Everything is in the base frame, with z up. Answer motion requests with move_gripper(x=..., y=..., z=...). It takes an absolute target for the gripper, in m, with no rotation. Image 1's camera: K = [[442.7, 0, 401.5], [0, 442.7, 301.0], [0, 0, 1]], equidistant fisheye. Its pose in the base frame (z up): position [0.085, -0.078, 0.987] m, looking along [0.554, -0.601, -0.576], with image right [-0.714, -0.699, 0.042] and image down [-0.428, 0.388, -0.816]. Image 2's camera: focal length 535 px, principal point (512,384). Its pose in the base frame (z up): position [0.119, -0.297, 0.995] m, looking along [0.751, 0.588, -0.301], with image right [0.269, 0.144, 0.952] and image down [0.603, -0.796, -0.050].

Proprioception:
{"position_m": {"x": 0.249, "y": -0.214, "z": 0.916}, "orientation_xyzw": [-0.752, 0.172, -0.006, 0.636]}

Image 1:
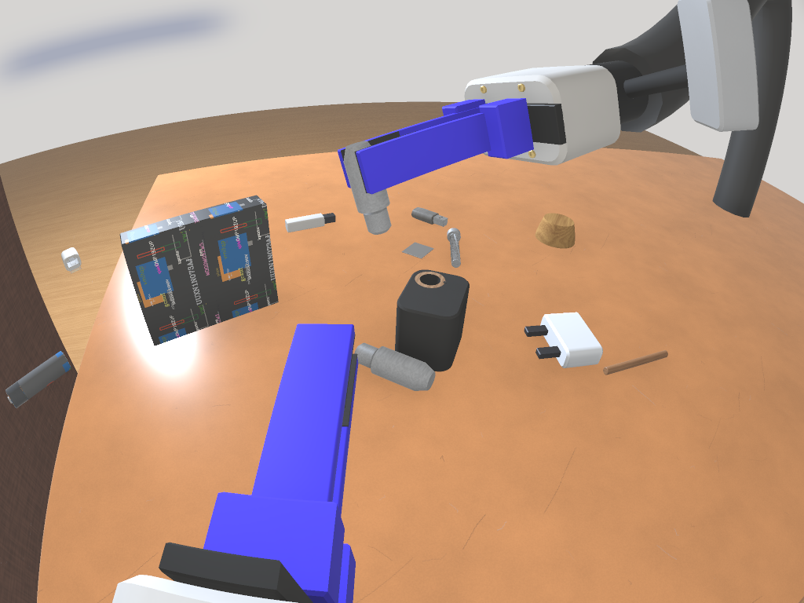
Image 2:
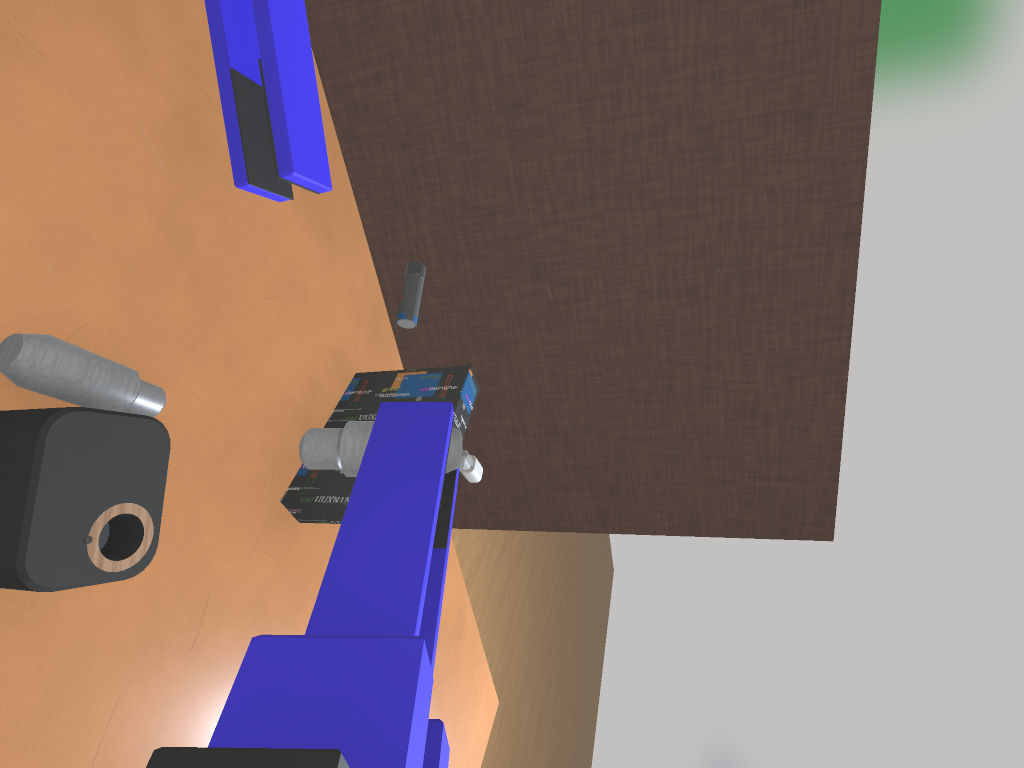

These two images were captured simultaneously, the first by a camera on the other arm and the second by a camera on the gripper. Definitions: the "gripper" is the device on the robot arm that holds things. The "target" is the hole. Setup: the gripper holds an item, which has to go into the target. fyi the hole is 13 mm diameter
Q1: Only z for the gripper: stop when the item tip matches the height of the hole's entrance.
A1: move_gripper(x=0.249, y=-0.214, z=0.876)

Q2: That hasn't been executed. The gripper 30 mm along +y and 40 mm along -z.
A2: move_gripper(x=0.249, y=-0.184, z=0.876)
